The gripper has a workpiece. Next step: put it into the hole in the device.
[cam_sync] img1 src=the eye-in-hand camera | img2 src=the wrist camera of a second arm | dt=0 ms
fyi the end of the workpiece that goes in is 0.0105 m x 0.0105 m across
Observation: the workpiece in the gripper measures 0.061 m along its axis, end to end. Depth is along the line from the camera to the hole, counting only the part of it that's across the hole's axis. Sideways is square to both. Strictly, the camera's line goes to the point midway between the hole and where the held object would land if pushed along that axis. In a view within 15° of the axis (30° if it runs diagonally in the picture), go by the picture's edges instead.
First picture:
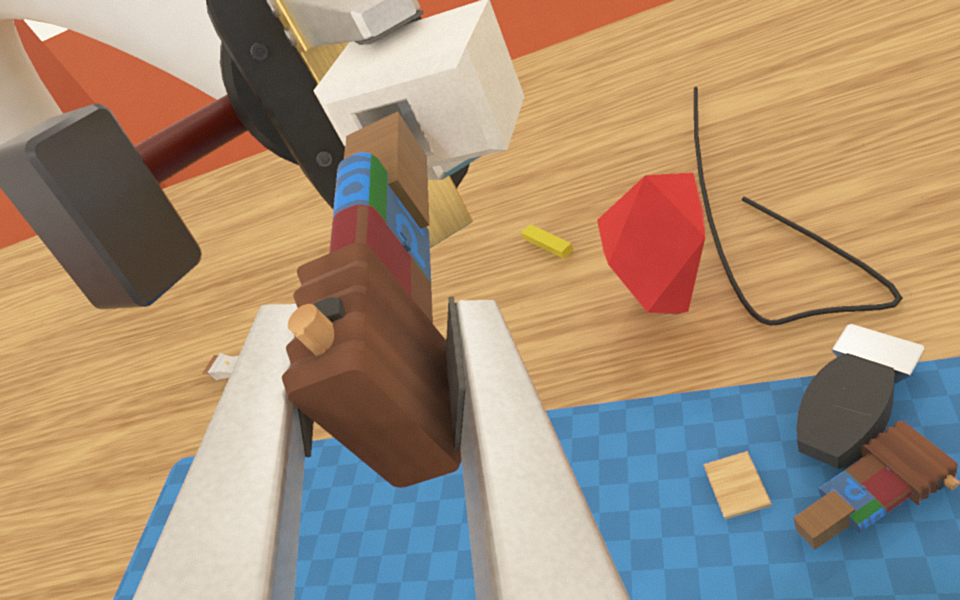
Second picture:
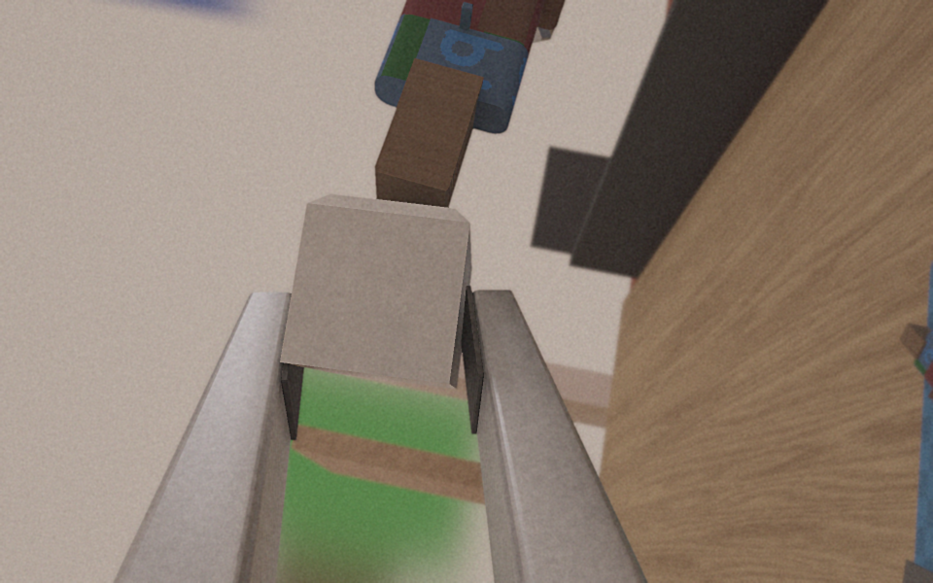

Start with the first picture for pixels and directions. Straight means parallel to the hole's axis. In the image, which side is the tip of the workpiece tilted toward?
Left
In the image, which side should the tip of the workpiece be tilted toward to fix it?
Right
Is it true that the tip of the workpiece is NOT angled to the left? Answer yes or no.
no
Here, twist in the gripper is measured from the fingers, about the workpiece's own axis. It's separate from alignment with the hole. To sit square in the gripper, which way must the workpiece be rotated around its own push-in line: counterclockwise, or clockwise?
It must be rotated clockwise, by 30 degrees.
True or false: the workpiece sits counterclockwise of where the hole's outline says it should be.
True.
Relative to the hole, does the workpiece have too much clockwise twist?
No.
